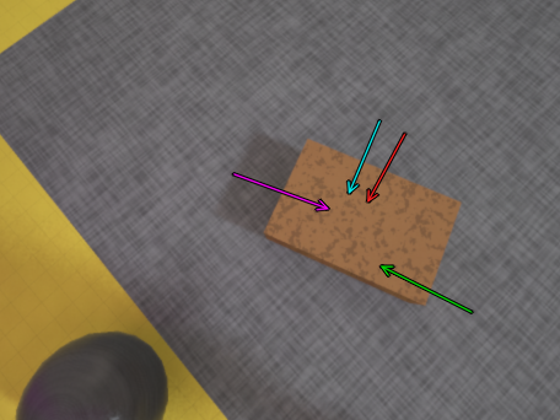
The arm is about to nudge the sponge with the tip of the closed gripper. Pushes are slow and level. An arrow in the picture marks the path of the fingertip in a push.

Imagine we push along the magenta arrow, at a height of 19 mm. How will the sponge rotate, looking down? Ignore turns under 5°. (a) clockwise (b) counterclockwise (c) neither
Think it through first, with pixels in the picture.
The push goes from (233, 174) to (327, 208).
In the picture, it goes mostly right.
The center of mass is at (358, 221).
The push's line passes through the center of mass.
Pushing right, through the center of mass, slides it with almost no turn.
Answer: c
